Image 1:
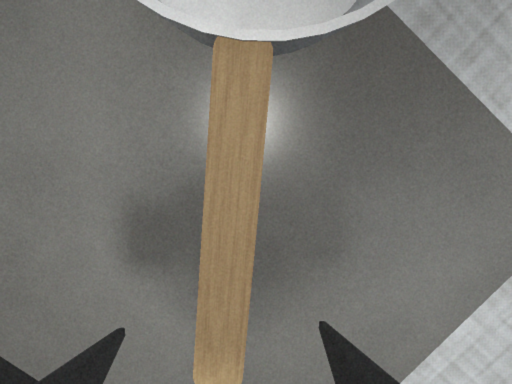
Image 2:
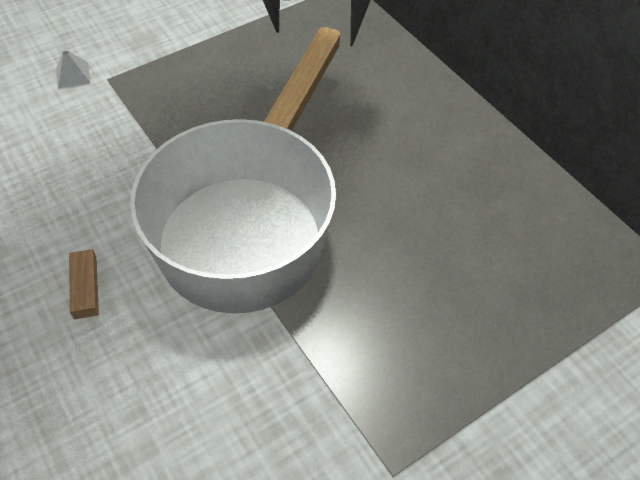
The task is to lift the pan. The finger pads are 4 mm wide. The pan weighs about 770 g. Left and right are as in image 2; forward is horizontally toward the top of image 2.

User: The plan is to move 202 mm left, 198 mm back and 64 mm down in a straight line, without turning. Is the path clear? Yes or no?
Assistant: No
